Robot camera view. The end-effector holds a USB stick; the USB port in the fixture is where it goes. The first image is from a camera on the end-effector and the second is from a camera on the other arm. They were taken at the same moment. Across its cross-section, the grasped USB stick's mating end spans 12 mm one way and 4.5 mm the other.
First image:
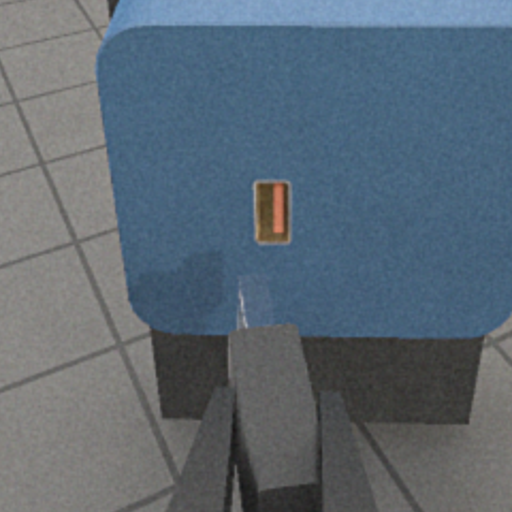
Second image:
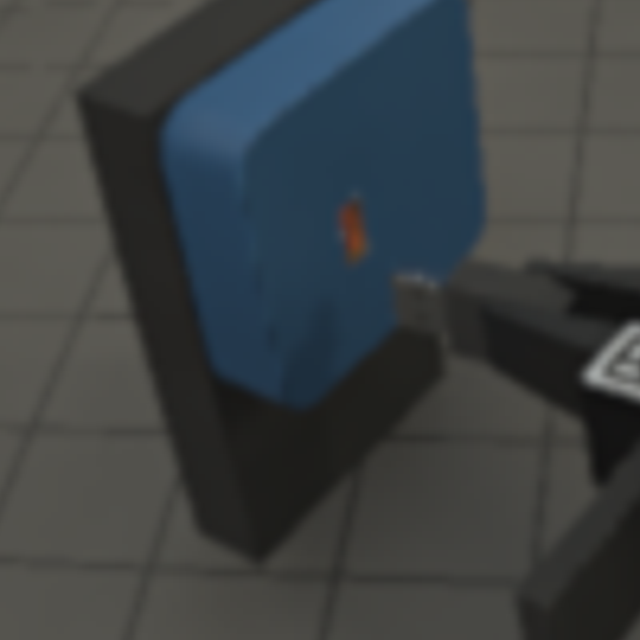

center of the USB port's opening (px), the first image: (272, 213)
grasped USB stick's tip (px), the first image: (251, 301)
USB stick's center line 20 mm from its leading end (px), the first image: (270, 413)
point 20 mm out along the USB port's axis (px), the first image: (268, 308)
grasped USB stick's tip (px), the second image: (397, 292)
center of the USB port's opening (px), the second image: (353, 232)
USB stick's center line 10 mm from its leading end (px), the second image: (446, 303)
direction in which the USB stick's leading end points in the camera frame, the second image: [-0.94, -0.21, 0.27]
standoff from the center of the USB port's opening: 11.6 mm
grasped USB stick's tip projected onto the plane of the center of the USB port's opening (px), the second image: (349, 273)
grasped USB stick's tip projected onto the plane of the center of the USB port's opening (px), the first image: (255, 248)
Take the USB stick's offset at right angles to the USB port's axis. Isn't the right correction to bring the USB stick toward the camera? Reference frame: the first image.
Yes
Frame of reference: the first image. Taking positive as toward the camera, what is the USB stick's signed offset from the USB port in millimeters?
-8.0 mm
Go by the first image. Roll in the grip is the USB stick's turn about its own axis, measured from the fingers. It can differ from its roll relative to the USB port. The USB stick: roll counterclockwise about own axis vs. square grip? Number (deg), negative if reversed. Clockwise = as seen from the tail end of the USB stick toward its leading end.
0
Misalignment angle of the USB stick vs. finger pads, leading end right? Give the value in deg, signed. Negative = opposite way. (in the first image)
-10
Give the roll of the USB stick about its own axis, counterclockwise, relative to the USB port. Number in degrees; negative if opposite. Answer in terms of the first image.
-2
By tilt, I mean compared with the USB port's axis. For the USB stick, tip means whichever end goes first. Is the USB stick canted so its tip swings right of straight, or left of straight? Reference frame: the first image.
Left
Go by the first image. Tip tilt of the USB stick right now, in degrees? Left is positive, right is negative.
+10°
